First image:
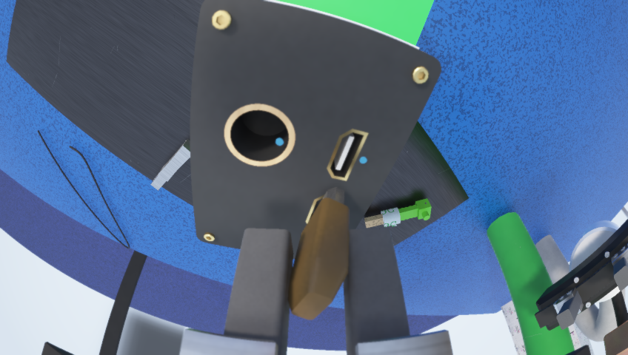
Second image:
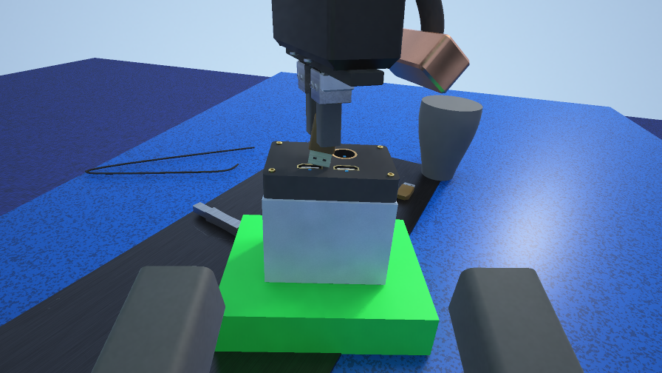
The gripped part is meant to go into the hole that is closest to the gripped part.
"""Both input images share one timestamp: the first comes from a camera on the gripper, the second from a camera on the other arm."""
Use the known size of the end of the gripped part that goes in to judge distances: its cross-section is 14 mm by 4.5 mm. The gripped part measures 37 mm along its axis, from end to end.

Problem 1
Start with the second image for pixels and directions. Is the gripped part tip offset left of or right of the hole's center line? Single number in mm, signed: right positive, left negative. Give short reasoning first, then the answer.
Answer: Tip at (318, 165), hole at (310, 166)
Gap along the axis ≈ 1.4 mm
Pushed straight in, it lands at (318, 167)
Its miss has a component of 8.8 px right
Scale that way ≈ 1.56 px/mm
Offset = 8.8 / 1.56 = 5.6 mm
Answer: 5.6

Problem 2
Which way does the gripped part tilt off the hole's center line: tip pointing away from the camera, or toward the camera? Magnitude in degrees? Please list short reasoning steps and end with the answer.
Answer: Tip at (318, 165)
10 mm back along its center line: (321, 149)
If it were straight, that would be at (319, 150)
The difference has a component of 1.3 px away from the camera
At about 0.61 px/mm, that's 1.3 / 0.61 = 2.1 mm
Its tail end leans asin(2.1 / 10) = 12° that way, so its tip points toward the camera
Answer: Toward, 12°

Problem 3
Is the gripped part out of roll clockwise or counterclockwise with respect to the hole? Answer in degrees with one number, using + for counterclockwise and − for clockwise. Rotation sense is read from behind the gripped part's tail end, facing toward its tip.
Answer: -9
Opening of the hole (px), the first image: (320, 212)
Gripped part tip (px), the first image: (327, 204)
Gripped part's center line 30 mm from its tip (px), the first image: (315, 281)
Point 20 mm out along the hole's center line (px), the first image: (324, 266)
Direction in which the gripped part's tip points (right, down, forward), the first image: [0.13, -0.46, 0.88]
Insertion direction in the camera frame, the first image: [-0.04, -0.63, 0.77]
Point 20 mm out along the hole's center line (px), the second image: (310, 136)
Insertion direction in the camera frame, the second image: [-0.05, 0.88, 0.46]
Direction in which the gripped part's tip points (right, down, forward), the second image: [-0.19, 0.95, 0.25]
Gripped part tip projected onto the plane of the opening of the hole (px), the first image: (326, 201)

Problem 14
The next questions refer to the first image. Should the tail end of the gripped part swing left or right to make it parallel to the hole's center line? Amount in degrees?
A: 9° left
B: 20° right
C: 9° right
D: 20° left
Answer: C

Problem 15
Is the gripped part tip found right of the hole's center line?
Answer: Yes

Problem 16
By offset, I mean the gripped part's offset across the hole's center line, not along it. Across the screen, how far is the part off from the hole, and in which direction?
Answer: 2.5 mm to the right
